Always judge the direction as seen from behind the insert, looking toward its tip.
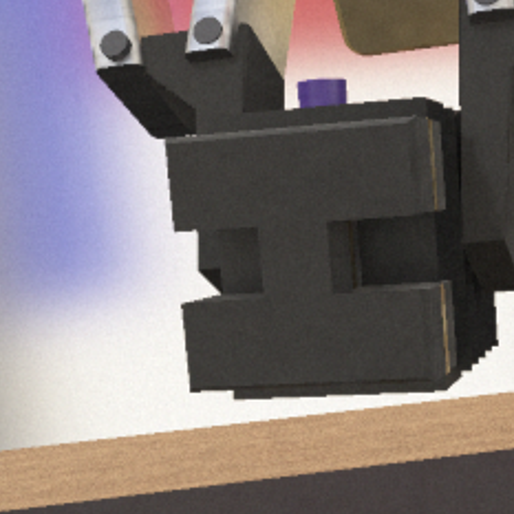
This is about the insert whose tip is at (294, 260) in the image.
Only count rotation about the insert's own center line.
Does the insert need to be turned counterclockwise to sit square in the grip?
No

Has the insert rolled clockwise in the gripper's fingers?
No
